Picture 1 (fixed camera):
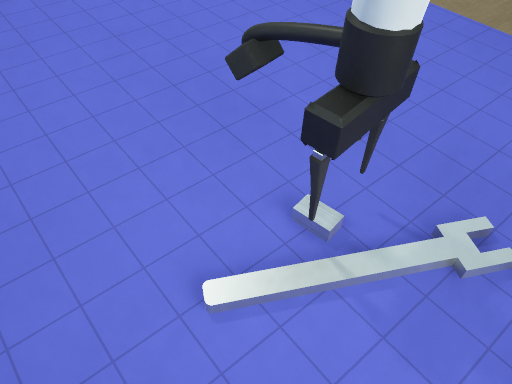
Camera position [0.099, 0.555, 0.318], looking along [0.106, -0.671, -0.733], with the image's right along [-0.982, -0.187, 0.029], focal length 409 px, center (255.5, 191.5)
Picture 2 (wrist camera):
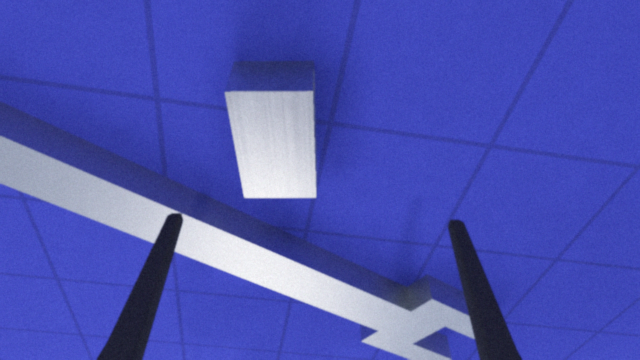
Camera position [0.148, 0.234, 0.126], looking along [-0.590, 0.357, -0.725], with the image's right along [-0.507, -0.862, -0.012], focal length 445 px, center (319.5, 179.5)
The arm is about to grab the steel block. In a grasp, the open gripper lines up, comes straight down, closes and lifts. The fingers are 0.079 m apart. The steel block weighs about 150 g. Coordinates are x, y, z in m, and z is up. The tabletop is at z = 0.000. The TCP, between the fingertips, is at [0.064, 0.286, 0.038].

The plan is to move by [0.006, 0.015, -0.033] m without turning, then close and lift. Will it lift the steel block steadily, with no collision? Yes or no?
Yes
